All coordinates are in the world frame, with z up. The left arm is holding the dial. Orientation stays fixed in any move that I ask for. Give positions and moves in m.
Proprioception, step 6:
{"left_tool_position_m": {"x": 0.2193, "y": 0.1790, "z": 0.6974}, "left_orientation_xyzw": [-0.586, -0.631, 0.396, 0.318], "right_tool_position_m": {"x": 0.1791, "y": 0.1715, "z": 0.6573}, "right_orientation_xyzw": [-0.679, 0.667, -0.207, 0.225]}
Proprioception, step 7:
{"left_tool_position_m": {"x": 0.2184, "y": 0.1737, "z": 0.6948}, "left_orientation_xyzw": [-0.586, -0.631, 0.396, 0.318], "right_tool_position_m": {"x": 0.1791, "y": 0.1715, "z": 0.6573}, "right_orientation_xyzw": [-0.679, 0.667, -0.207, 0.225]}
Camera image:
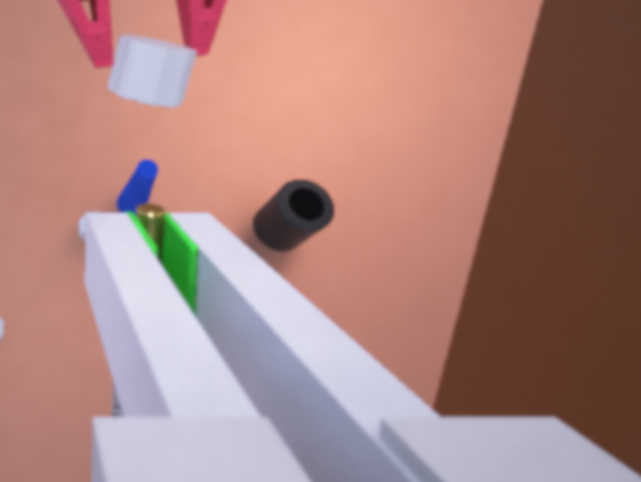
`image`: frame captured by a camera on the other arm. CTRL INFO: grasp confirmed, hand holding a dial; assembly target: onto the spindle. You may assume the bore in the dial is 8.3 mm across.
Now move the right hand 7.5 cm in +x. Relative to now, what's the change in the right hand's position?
{"x": 0.0750, "y": 0.0000, "z": 0.0000}
